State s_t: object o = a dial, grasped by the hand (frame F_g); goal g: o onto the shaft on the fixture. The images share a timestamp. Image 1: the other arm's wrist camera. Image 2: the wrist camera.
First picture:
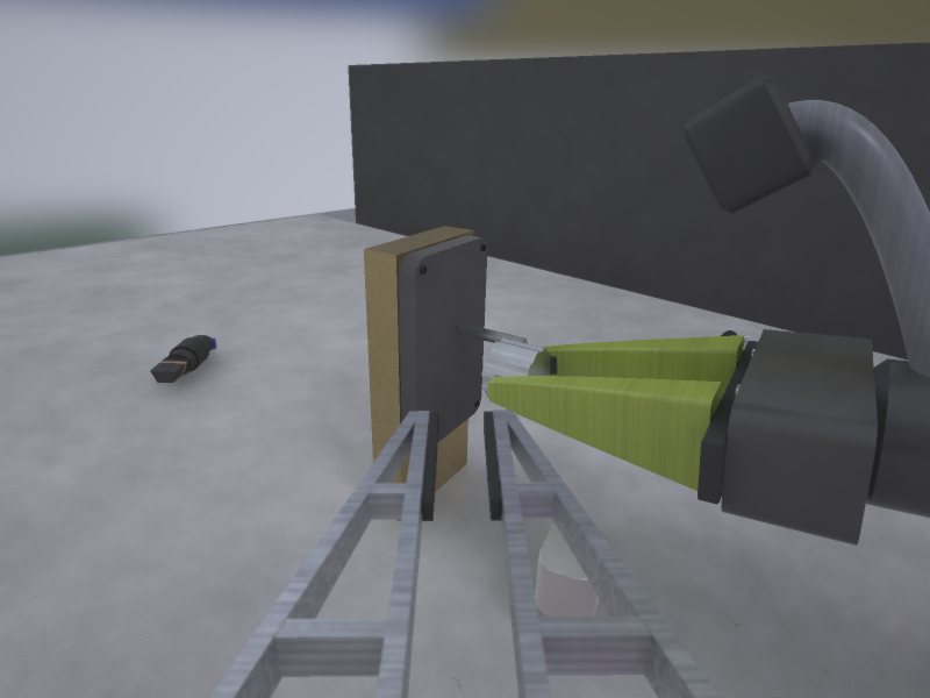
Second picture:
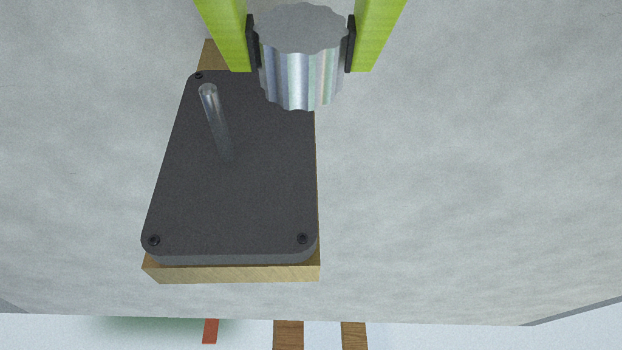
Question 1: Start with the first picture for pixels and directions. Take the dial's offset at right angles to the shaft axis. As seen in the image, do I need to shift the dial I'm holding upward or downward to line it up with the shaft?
upward
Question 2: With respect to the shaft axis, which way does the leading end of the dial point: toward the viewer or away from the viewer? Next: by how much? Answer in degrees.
0°
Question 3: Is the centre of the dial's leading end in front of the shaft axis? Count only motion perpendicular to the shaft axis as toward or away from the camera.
Yes
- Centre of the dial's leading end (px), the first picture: (496, 368)
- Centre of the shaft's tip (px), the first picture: (525, 344)
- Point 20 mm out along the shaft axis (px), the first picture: (565, 354)
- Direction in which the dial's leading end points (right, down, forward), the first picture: [-0.84, -0.22, 0.49]
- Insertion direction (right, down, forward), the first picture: [-0.84, -0.22, 0.49]
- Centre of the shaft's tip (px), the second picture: (206, 86)
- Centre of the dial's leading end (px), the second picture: (301, 82)
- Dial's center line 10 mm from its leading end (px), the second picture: (301, 55)
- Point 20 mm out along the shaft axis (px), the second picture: (189, 28)
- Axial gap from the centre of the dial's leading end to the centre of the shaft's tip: 2 mm
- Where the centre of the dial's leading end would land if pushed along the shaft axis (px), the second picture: (301, 86)
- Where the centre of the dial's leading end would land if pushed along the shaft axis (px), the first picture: (493, 367)
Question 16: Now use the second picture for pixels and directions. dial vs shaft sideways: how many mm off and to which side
30 mm, right
